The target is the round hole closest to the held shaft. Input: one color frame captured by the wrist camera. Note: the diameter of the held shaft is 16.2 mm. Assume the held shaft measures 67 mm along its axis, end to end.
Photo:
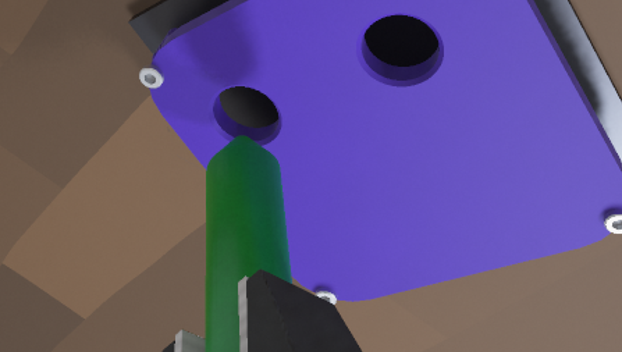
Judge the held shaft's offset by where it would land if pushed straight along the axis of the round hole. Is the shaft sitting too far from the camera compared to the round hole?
No
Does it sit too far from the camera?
No.
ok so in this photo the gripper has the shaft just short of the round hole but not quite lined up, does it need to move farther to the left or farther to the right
farther to the left
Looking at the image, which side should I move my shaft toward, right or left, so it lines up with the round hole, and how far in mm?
Left, 2 mm
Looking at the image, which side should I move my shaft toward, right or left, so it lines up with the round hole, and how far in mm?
Left, 2 mm
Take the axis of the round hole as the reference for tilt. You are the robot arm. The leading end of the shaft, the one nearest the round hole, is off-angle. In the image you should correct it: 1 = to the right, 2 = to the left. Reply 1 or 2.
1
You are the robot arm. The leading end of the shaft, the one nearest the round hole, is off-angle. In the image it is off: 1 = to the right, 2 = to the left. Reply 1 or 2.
2
